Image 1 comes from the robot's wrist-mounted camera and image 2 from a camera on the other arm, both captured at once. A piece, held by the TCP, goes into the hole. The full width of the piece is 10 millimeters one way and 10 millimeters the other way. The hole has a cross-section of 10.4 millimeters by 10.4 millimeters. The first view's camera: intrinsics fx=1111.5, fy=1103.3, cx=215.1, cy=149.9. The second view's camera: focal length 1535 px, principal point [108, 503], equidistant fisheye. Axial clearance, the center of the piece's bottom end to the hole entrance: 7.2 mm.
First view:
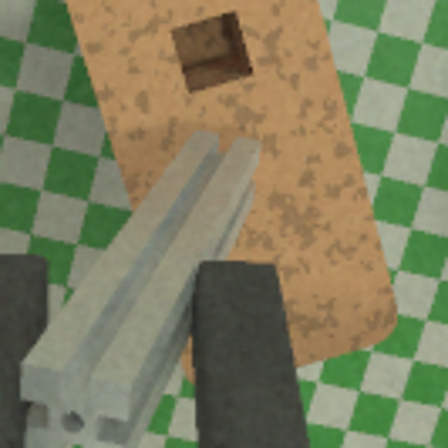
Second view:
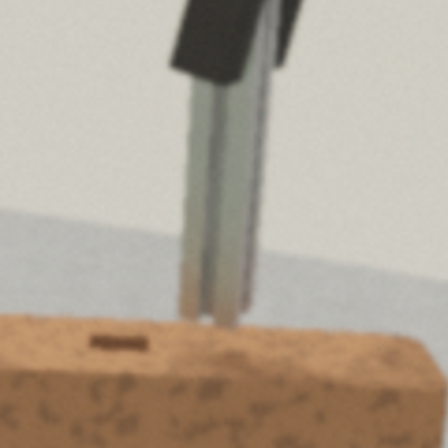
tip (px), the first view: [224, 166]
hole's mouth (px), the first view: [212, 52]
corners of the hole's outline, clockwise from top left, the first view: [169, 29], [236, 10], [254, 75], [188, 94]
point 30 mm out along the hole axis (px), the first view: [234, 88]
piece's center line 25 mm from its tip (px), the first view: [188, 227]
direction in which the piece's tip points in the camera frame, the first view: [0.19, -0.30, 0.93]
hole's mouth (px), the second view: [118, 343]
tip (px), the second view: [215, 311]
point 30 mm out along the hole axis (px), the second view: [127, 168]
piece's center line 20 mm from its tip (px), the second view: [223, 204]
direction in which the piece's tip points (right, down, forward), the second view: [-0.03, 0.79, 0.61]
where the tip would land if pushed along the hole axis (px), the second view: [212, 352]
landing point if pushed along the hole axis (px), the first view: [219, 155]
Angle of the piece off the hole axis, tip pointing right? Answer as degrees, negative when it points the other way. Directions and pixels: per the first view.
16.7
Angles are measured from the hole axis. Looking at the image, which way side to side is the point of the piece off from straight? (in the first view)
Right
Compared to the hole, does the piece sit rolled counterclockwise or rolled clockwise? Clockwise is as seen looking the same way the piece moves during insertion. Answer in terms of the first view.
clockwise
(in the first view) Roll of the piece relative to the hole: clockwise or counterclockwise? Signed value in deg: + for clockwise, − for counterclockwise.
22.3
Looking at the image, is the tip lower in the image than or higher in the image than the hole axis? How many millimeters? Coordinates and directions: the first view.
16.2 mm lower
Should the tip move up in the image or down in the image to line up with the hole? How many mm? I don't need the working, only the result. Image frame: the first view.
16.2 mm up
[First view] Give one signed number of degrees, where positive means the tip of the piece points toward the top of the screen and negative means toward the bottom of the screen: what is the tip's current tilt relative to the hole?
4.0
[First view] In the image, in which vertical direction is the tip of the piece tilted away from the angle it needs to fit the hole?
Up
